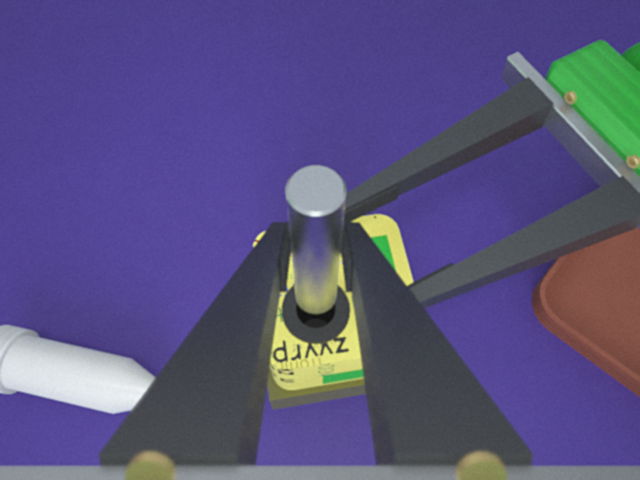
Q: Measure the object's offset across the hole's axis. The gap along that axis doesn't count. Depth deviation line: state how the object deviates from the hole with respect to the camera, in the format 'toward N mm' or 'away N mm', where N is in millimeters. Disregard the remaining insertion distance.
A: away 1.1 mm
